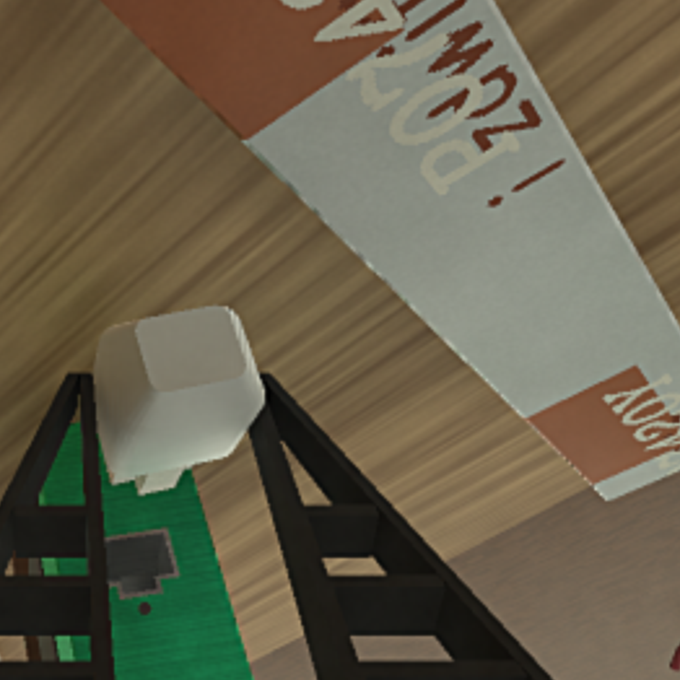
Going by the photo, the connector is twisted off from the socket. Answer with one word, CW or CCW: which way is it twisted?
CCW
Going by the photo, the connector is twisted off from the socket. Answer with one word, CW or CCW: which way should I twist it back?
CW
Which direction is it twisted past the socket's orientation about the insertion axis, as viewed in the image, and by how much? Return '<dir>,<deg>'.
counterclockwise,4
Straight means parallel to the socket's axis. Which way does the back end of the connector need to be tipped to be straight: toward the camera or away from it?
The back end needs to be tipped away from the camera.
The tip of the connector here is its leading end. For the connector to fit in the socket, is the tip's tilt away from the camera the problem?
Yes
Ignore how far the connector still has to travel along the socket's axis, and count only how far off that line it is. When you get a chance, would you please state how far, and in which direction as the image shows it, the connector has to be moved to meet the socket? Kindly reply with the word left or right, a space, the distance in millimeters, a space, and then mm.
right 0.8 mm
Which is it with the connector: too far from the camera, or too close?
Too far from the camera, 2.6 mm.
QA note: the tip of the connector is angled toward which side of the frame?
Left
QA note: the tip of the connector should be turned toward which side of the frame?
Right
